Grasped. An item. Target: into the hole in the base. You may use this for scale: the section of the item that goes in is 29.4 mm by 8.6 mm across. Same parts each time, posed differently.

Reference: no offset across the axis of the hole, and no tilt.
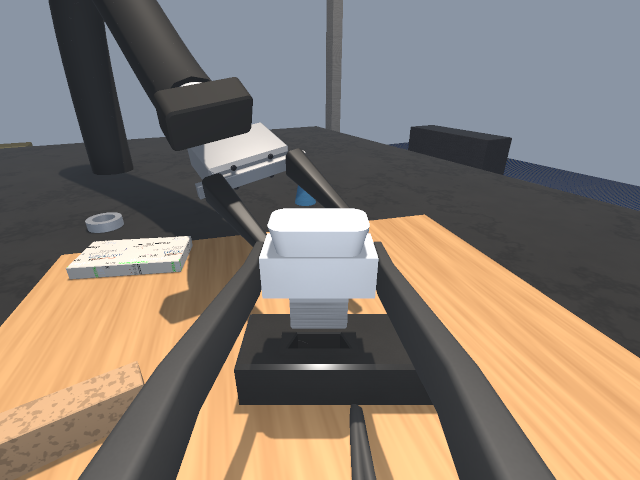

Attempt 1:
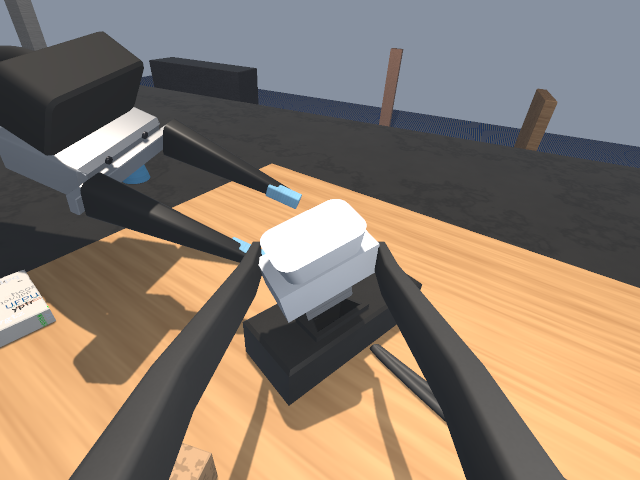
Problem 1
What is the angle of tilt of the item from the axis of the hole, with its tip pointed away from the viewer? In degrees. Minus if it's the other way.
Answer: 15
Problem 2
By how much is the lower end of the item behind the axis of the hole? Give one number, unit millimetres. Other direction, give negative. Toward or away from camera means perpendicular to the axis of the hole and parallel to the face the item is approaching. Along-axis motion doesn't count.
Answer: -0.9
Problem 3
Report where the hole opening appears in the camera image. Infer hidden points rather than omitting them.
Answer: (333, 310)
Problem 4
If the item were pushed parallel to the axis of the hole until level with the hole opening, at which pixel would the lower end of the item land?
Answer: (326, 310)
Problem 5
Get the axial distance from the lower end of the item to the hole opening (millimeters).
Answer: 6.6 mm

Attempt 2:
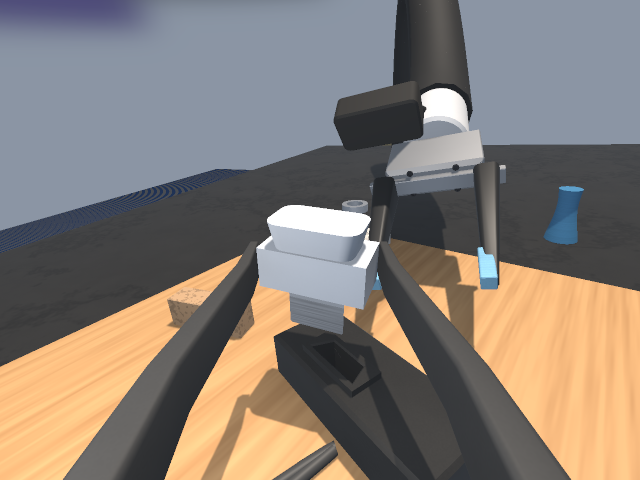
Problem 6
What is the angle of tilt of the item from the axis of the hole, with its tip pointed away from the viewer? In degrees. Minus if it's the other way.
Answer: 3
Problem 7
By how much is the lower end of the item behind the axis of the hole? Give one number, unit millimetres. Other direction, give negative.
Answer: 13.0
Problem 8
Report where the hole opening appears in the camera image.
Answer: (339, 357)
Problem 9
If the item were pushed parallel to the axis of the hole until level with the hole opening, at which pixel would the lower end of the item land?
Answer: (320, 341)
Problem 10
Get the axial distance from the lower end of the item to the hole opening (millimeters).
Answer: 12.4 mm

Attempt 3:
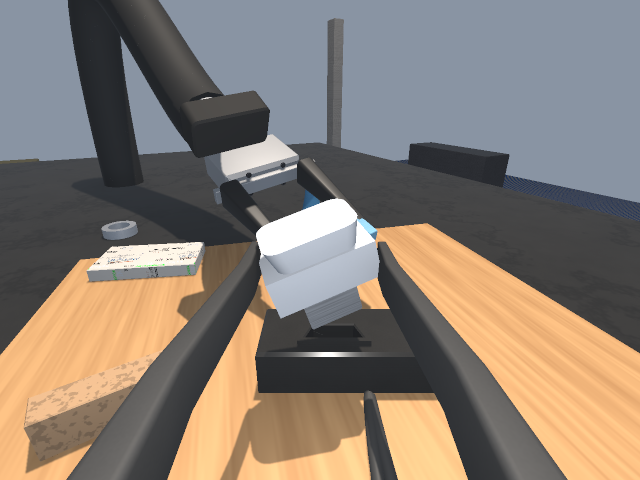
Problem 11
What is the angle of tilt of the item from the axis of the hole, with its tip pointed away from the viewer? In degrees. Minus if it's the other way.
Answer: 13
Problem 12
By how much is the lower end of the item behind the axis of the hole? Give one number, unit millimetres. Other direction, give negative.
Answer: -6.5
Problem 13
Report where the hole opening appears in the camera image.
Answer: (333, 330)
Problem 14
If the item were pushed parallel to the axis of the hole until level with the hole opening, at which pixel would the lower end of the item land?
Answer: (334, 337)
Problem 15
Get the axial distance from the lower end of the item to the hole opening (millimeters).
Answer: 16.2 mm

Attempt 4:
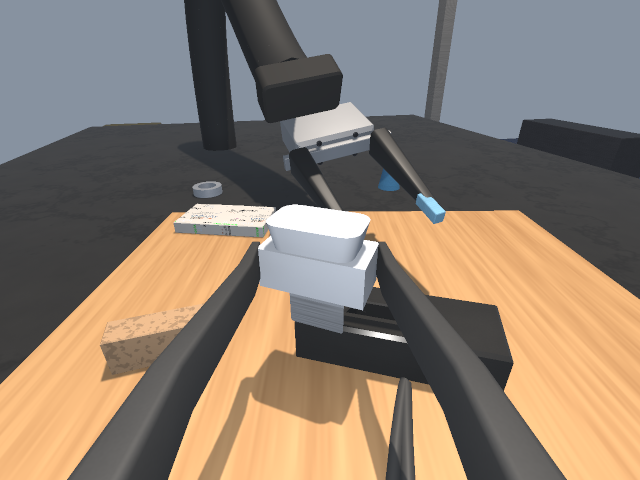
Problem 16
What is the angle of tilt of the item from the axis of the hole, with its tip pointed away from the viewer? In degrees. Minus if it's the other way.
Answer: 0
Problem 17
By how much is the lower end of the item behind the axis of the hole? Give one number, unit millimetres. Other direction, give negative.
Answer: -13.3
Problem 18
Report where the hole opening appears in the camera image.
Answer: (376, 309)
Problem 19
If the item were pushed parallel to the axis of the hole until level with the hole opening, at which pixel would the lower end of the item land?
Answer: (319, 322)
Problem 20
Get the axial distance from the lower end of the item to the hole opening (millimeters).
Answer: 0.1 mm

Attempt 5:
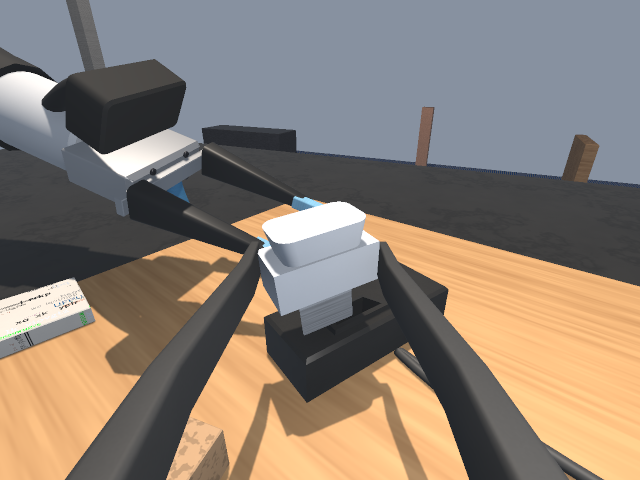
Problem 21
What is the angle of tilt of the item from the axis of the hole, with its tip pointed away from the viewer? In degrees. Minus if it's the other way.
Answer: 3
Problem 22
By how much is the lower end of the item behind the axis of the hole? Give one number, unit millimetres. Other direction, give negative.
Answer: -15.1
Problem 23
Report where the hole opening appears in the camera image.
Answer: (353, 307)
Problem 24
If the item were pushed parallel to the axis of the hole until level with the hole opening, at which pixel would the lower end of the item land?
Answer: (325, 323)
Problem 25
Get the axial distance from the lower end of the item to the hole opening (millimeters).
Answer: 1.6 mm

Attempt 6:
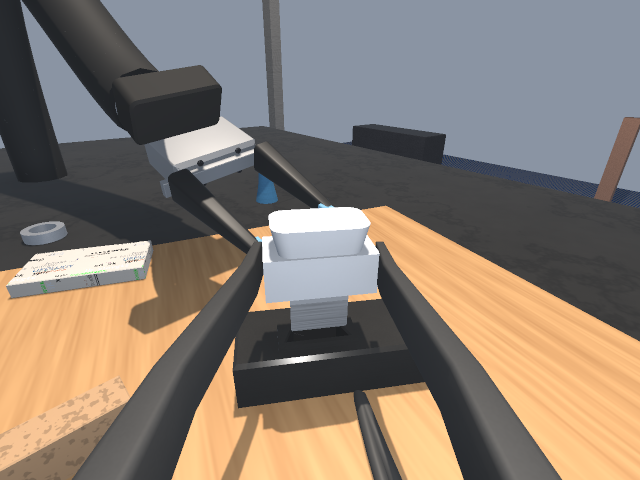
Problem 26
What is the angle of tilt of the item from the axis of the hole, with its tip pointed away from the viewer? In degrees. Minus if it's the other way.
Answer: 0
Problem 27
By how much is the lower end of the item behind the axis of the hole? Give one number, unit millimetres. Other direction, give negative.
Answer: 0.3
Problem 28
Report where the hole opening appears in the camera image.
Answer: (316, 330)
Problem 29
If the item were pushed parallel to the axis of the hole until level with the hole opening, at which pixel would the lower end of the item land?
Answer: (318, 329)
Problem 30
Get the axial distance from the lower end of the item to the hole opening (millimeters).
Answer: 4.4 mm
